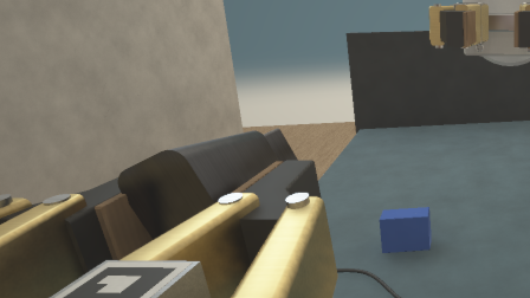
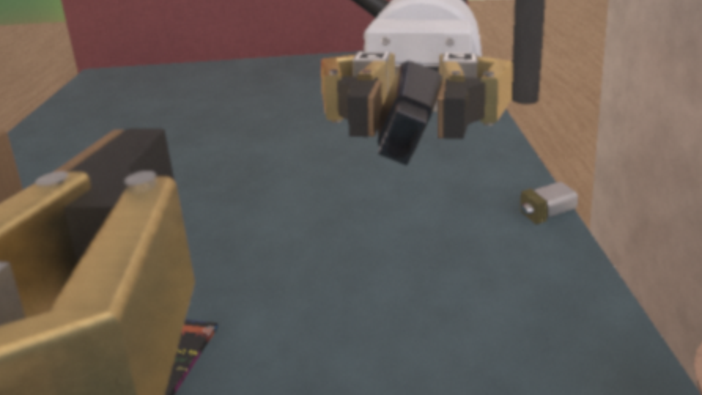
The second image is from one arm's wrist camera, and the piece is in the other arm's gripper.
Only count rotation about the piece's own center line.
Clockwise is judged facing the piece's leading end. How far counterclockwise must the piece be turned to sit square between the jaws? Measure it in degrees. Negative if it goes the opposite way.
+23.0

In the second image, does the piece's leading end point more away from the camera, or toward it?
Toward

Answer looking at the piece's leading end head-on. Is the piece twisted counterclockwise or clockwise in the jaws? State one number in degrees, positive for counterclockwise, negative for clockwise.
-23.0

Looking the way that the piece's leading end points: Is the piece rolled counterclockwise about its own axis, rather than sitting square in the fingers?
Yes

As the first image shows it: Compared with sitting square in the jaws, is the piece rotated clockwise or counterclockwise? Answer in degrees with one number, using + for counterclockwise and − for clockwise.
+23.0
